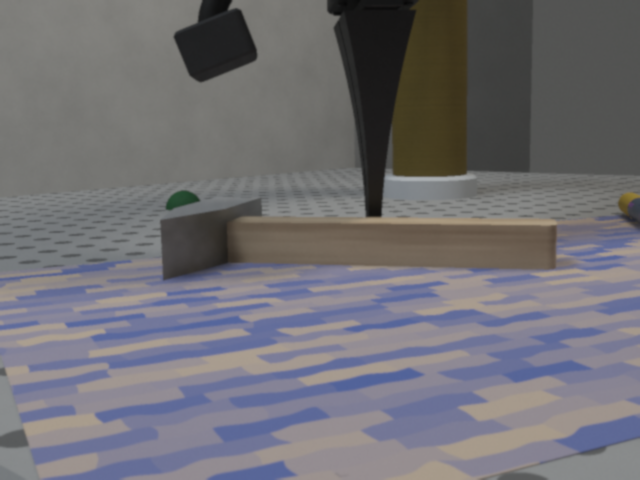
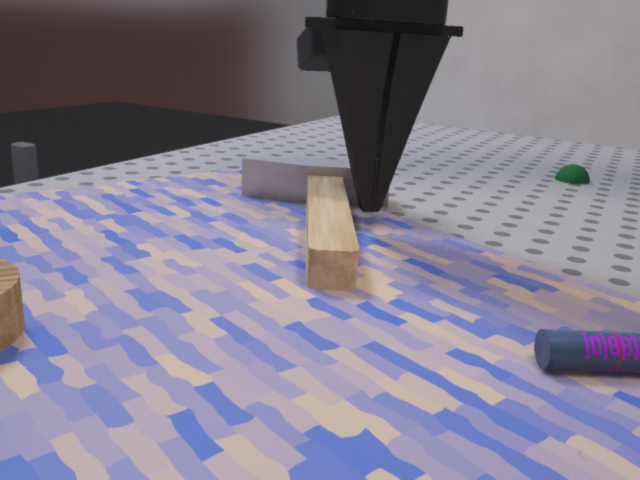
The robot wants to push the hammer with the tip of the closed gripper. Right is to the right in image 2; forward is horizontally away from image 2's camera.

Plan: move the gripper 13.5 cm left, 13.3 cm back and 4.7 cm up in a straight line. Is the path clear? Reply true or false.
false
